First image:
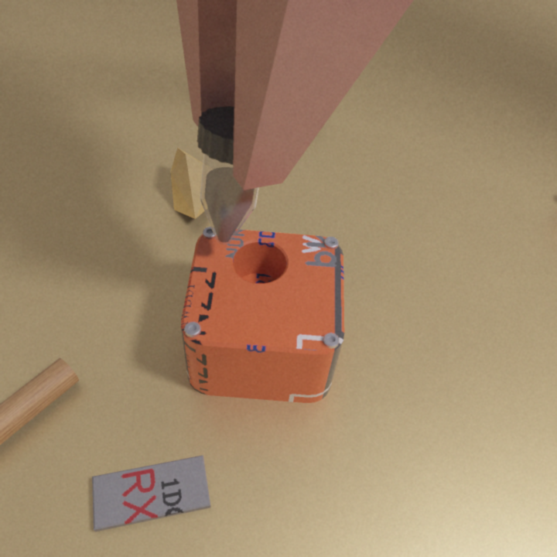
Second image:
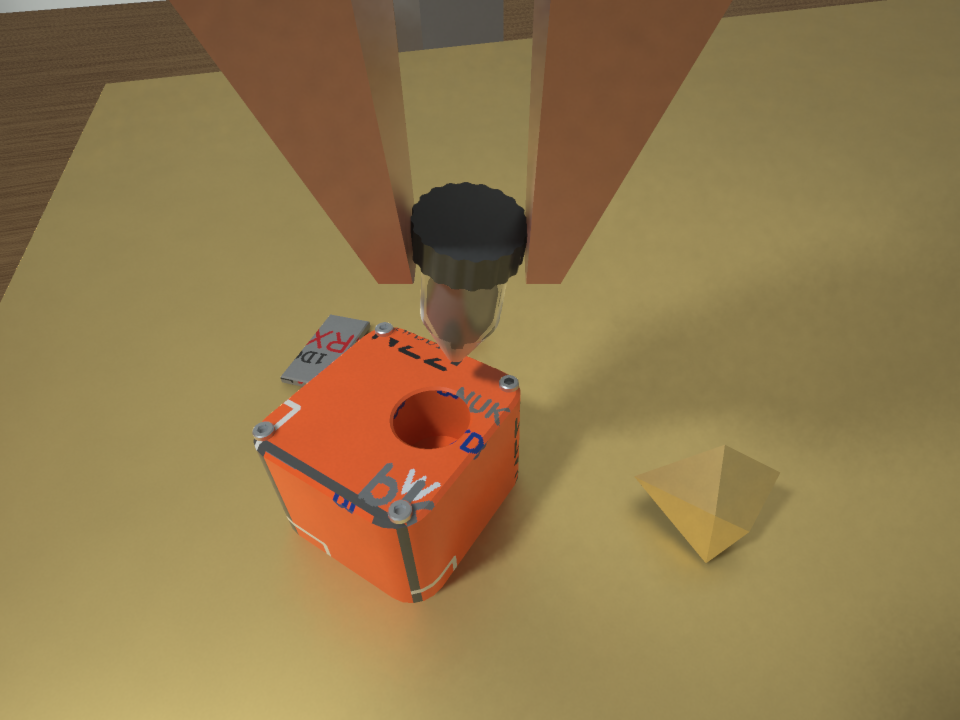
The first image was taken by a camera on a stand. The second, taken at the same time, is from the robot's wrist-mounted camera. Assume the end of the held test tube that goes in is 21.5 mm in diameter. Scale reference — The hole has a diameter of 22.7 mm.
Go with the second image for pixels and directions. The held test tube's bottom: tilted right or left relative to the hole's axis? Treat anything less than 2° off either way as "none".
Left
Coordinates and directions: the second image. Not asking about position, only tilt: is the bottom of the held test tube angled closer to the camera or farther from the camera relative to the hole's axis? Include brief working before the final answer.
Bottom at [455, 354]
50 mm back along its center line: [470, 223]
If it were straight, that would be at [443, 198]
The difference has a component of 21.7 px closer to the camera
At about 2.13 px/mm, that's 21.7 / 2.13 = 10.2 mm
Its upper end leans asin(10.2 / 50) = 12° that way, so its bottom points farther from the camera
So: Farther
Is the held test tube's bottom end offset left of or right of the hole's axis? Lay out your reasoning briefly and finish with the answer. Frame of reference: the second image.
Bottom at [455, 354], hole at [431, 416]
Gap along the axis ≈ 12.1 mm
Pushed straight in, it lands at [457, 383]
Its miss has a component of 29.3 px right
Scale that way ≈ 3.34 px/mm
Offset = 29.3 / 3.34 = 8.8 mm
So: Right
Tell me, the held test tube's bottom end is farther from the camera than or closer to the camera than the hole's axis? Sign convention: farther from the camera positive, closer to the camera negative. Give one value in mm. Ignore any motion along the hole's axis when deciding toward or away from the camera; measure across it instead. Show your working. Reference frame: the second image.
The second image: bottom at [455, 354], hole at [431, 416]
The first image: bottom at [223, 240], hole at [259, 261]
Let g be the gap along the axis, d the offset away from the second image's camera, and s the offset to the right in the second image
s ≈ 8.8 mm
In the second image it looks 16.9 mm out along the axis: 0.67 g + 0.74 d - 0.03 s = 16.9
In the first image it looks 7.4 mm out along the axis: 0.64 g - 0.47 d + 0.61 s = 7.4
Solving: g = 12.1 mm, d = 12.2 mm
So: +12.2
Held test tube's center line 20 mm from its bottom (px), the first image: [228, 198]
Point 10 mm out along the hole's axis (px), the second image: [428, 392]
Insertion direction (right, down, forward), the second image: [0.01, 0.74, 0.67]
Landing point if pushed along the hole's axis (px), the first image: [223, 260]
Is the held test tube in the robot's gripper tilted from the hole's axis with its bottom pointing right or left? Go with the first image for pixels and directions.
Left
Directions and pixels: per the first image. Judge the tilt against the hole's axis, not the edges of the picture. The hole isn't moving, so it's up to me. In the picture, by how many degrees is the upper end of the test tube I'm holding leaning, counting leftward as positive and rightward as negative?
-6°
